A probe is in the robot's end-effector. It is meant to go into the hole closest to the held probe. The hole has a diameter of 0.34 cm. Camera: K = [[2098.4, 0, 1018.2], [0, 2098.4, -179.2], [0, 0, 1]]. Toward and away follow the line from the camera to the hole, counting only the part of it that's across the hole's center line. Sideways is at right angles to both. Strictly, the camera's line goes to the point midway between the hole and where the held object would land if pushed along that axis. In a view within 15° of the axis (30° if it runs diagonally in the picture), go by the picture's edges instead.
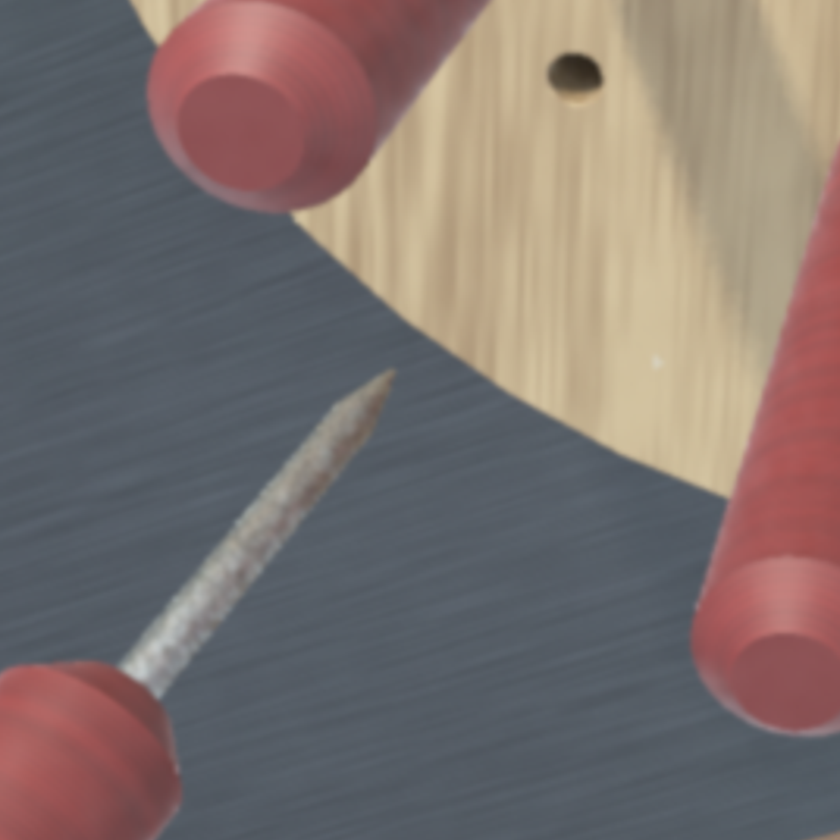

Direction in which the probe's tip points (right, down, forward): [0.33, -0.48, 0.81]

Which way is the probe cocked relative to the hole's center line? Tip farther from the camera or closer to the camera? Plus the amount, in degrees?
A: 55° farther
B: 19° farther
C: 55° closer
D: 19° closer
D

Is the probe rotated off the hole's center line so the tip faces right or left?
Right

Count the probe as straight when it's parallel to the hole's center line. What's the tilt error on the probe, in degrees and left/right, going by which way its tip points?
7° right
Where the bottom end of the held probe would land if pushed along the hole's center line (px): [571, 74]
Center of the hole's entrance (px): [575, 79]
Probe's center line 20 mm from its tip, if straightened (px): [215, 664]
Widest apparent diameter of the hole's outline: 56 px
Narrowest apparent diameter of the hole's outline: 49 px
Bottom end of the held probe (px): [393, 371]
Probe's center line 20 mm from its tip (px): [104, 722]
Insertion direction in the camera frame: [0.06, -0.31, 0.95]
